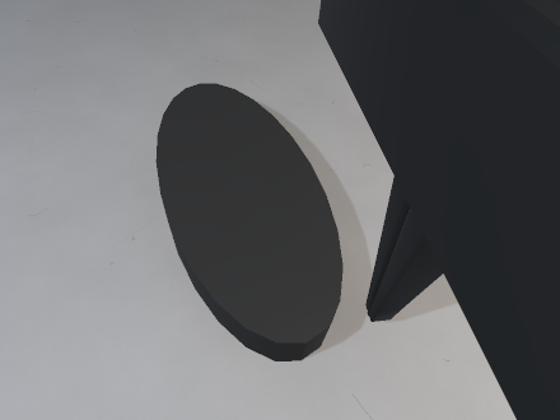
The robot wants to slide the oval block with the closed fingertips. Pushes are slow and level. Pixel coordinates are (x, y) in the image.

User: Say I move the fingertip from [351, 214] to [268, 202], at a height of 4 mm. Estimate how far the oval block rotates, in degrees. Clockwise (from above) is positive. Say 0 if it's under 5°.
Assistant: 0
